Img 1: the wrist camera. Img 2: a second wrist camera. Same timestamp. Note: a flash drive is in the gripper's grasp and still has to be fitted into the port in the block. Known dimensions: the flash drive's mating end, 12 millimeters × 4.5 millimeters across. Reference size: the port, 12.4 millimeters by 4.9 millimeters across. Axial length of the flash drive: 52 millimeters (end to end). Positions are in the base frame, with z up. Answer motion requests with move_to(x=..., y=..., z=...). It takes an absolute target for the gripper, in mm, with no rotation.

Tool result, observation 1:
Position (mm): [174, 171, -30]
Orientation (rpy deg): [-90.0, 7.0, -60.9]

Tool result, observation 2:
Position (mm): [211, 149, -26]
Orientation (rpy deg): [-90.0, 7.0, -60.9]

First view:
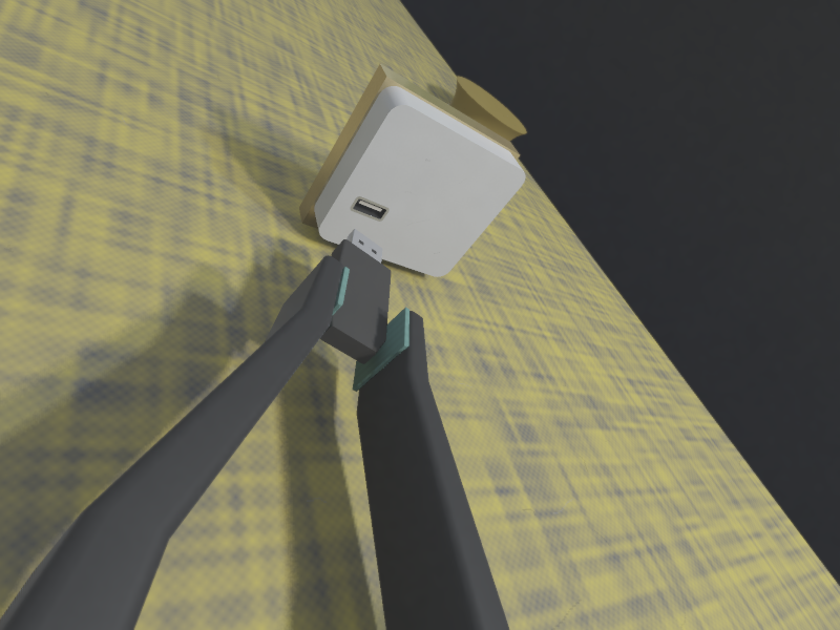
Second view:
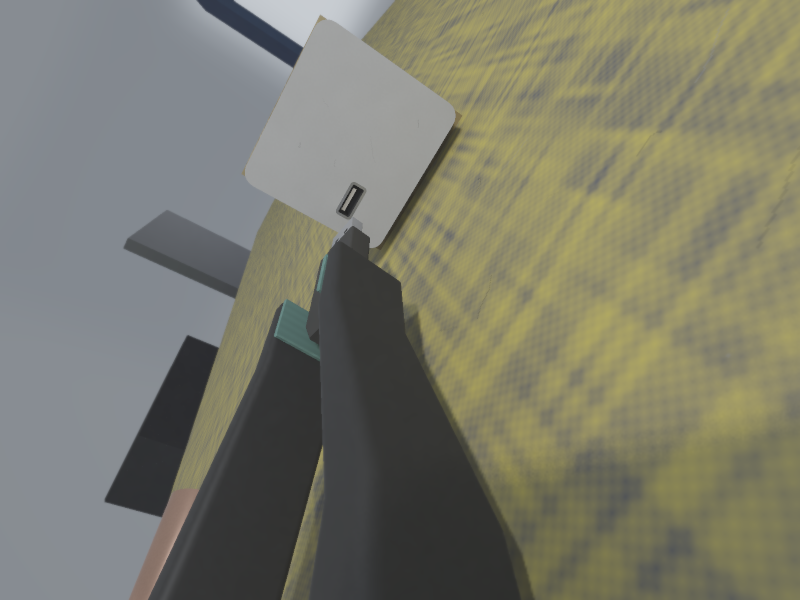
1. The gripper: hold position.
move_to(x=211, y=149, z=-26)
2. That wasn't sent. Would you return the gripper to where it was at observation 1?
move_to(x=174, y=171, z=-30)
